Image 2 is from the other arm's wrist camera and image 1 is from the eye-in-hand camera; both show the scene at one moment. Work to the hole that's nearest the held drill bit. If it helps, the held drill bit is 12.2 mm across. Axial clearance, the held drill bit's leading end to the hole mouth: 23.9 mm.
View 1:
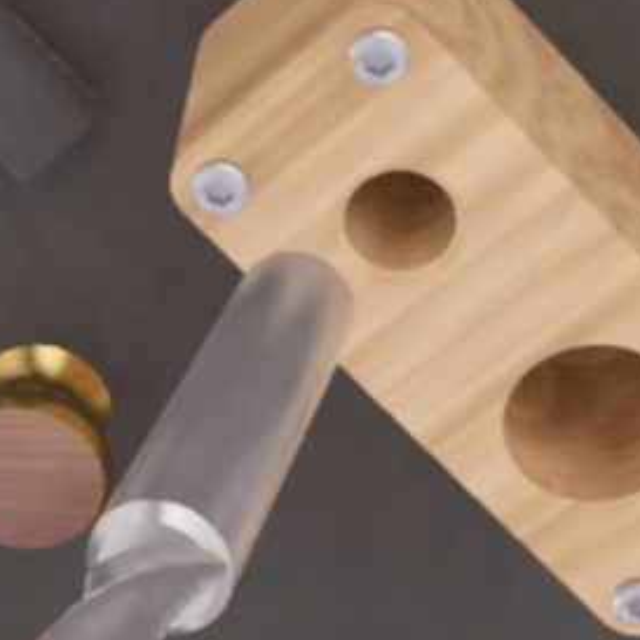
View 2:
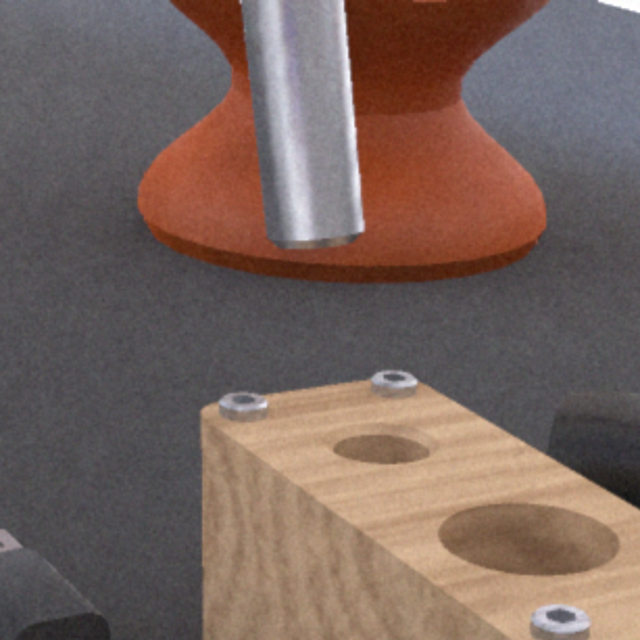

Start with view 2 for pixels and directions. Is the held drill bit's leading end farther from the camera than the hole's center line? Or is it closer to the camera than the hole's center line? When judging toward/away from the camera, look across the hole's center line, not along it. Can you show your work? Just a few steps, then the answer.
View 2: leading end at (316, 243), hole at (381, 442)
View 1: leading end at (298, 302), hole at (399, 226)
Let g be the gap along the axis, d the offset away from view 2's camera, and s the offset to the right in view 2
s ≈ -9.0 mm
In view 2 it looks 24.3 mm out along the axis: 0.94 g + 0.35 d + 0.01 s = 24.3
In view 1 it looks 7.9 mm out along the axis: 0.46 g - 0.87 d - 0.19 s = 7.9
Solving: g = 23.9 mm, d = 5.5 mm
So: farther
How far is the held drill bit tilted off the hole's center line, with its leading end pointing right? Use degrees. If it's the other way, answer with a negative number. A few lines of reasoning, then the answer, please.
Leading end at (316, 243)
20 mm back along its center line: (299, 74)
If it were straight, that would be at (319, 77)
The difference has a component of 20.7 px left
At about 8.28 px/mm, that's 20.7 / 8.28 = 2.5 mm
Its rear end leans asin(2.5 / 20) = 7° that way, so its leading end points right
So: 7
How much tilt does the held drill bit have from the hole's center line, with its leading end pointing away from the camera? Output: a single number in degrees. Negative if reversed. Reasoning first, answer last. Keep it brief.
If it were straight, the held drill bit would be seen about 75° from end-on
It's seen about 83° from end-on
Its rear end leans 83 - 75 = 8° farther from the camera, so its leading end points closer to the camera
So: -8
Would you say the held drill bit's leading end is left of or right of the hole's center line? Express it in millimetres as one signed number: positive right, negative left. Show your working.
Leading end at (316, 243), hole at (381, 442)
Gap along the axis ≈ 23.9 mm
Pushed straight in, it lands at (312, 425)
Its miss has a component of 69.3 px left
Scale that way ≈ 7.68 px/mm
Offset = 69.3 / 7.68 = 9.0 mm
So: -9.0
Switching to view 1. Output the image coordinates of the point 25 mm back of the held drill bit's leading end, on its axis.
(243, 406)
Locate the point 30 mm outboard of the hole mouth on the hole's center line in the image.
(395, 364)
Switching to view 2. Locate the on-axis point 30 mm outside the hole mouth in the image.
(390, 209)
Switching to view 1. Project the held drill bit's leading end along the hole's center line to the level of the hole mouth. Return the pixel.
(309, 196)
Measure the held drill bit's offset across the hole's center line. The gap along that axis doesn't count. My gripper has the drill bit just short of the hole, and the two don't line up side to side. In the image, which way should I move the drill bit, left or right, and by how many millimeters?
Right, 10.1 mm
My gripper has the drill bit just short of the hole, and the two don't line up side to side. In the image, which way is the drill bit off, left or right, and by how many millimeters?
Left, 10.1 mm
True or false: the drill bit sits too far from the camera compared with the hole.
False
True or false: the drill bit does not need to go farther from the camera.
False
